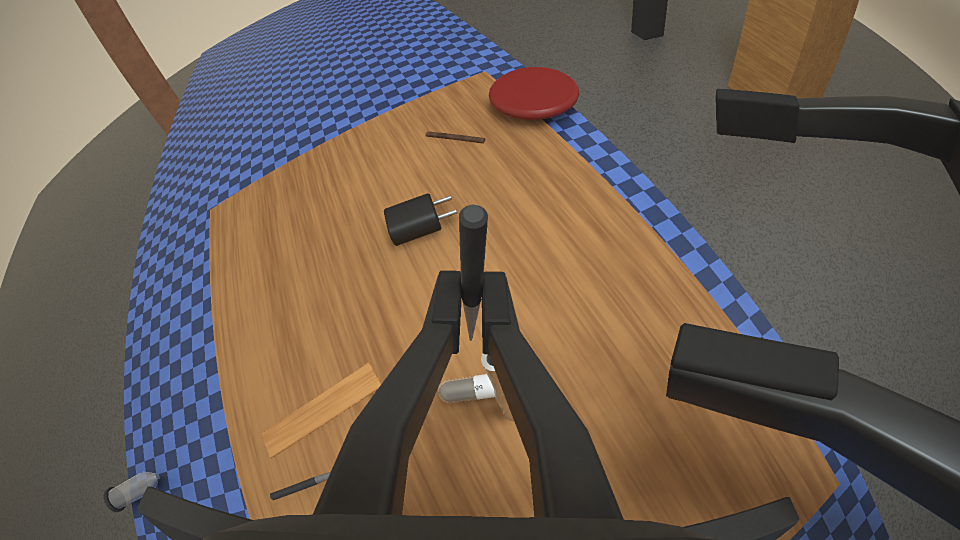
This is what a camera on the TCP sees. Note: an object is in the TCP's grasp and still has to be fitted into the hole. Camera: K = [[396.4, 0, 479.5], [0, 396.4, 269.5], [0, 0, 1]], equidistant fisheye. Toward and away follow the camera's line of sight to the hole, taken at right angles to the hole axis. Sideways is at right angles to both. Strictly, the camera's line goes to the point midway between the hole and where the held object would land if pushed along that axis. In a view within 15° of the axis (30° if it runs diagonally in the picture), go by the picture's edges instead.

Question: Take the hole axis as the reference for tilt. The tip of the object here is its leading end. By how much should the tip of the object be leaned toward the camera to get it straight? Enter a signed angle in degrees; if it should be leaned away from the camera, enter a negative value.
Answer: 7.8°
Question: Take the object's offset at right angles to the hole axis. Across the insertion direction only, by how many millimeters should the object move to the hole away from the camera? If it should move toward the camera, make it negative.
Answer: -10.5 mm
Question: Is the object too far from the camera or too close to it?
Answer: Too far from the camera, by 10.5 mm.
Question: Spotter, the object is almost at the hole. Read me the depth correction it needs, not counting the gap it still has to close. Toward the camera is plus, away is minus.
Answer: +10.5 mm
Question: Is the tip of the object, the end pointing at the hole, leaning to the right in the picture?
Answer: No
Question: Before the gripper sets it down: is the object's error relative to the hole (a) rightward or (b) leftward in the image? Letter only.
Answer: b
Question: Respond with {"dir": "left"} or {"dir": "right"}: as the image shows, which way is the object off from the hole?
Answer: {"dir": "left"}
